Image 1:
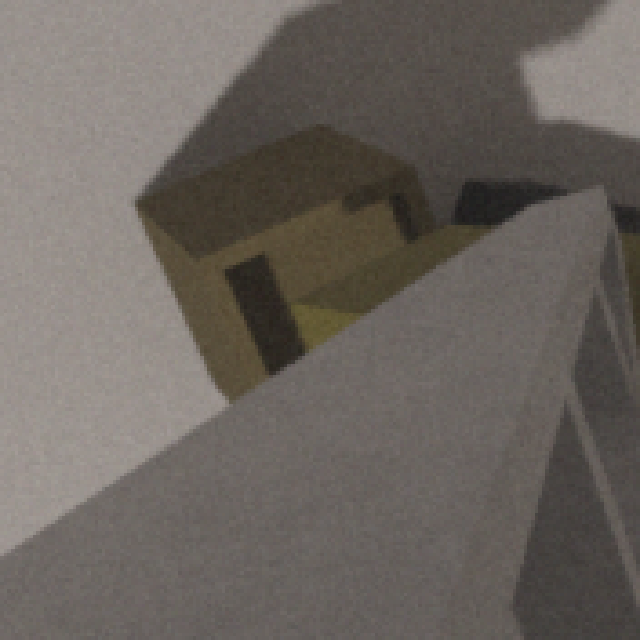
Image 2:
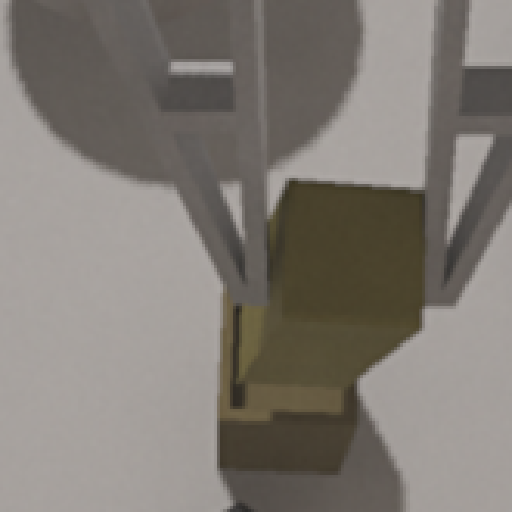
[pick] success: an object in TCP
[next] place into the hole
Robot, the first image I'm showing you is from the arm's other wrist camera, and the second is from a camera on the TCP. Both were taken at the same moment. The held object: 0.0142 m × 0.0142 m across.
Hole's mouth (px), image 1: (350, 318)
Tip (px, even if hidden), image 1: (400, 345)
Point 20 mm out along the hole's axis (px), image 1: (422, 372)
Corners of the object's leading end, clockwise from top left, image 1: (296, 306), (438, 236), (498, 381), (362, 455)
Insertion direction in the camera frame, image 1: [-0.39, -0.23, 0.89]
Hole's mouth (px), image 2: (289, 355)
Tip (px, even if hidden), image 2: (293, 332)
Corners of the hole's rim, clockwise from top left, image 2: (233, 297), (348, 302), (346, 413), (229, 408)
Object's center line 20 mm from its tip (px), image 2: (316, 303)
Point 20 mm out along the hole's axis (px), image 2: (297, 306)
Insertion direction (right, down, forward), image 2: [-0.07, 0.28, 0.96]
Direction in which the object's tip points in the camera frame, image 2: [-0.15, 0.13, 0.98]
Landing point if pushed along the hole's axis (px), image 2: (289, 360)
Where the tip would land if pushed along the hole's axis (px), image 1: (359, 314)

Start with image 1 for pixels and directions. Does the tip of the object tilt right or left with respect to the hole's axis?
Left

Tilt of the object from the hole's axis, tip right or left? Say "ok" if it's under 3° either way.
Left

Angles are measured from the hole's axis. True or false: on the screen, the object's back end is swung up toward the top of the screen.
True

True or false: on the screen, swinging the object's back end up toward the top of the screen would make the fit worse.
True

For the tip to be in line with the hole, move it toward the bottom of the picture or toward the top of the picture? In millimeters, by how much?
Down, 0.3 mm

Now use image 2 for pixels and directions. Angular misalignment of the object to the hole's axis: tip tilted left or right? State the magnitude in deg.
Left, 6°

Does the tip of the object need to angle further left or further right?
Further right
